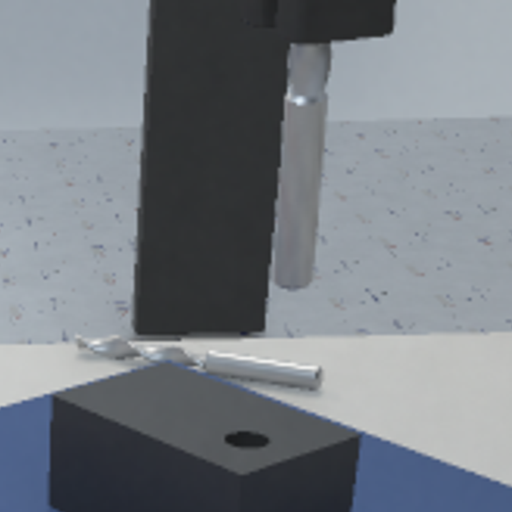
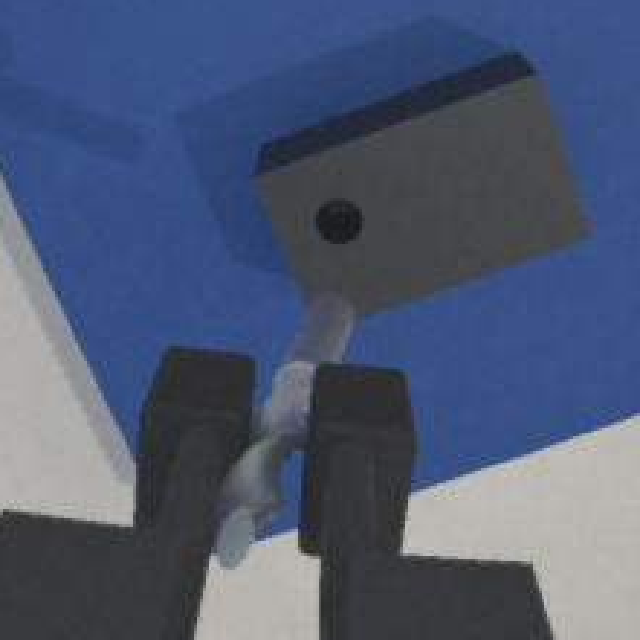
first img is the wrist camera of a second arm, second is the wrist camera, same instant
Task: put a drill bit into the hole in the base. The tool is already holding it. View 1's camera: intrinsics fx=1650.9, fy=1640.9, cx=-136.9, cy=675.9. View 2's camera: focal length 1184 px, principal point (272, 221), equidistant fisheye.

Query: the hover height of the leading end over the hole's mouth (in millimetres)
28.1 mm

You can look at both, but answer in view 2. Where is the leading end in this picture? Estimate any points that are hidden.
(332, 313)

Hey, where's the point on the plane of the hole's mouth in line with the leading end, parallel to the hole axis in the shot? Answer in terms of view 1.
(276, 438)

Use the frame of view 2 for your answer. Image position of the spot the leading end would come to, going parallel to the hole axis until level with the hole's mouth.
(332, 251)

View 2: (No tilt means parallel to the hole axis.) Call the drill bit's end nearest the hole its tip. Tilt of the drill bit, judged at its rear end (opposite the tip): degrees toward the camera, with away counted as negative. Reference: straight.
5.1°

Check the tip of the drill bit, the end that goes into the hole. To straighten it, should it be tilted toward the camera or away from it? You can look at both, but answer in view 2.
Toward the camera

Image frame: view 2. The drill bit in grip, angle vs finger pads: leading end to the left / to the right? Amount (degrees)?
right, 7.1 degrees

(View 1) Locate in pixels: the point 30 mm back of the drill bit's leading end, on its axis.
(306, 106)

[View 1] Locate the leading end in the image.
(292, 283)

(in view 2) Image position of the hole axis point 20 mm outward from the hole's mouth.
(338, 261)

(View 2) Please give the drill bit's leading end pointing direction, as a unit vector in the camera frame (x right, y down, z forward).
[0.17, -0.21, 0.96]

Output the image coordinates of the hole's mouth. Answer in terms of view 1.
(246, 440)

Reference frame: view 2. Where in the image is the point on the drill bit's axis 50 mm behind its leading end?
(275, 447)

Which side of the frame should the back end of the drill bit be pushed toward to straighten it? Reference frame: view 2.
Right

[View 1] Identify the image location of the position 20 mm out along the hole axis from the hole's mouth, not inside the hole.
(257, 330)

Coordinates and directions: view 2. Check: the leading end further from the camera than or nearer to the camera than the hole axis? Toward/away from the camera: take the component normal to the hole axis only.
further

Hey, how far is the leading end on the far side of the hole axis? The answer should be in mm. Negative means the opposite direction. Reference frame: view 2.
+5.2

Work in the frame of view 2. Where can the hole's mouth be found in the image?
(338, 221)

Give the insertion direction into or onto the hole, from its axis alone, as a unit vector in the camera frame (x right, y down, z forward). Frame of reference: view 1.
[0.03, 0.87, 0.50]

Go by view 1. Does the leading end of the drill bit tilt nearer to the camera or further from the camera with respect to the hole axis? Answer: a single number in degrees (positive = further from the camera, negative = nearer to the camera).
+8.2

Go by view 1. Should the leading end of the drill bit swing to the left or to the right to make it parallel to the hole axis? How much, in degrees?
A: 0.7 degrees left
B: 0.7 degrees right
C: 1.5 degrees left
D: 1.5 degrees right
C
